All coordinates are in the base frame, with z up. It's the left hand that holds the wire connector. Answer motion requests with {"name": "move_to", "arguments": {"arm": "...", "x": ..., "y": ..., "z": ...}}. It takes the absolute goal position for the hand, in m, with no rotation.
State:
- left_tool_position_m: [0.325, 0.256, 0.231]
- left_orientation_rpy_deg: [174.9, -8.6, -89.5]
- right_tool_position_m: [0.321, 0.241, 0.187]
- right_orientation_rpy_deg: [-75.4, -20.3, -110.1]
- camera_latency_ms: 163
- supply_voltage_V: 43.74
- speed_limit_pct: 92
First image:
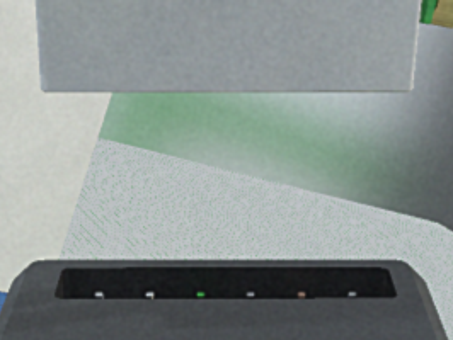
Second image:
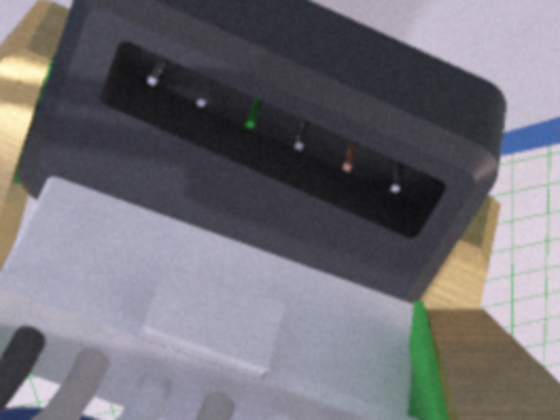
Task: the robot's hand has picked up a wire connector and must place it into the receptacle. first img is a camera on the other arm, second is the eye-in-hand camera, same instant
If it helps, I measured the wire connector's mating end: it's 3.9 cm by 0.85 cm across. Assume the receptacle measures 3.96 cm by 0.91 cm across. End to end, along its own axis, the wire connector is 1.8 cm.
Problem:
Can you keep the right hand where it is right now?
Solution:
{"name": "move_to", "arguments": {"arm": "right", "x": 0.321, "y": 0.241, "z": 0.187}}
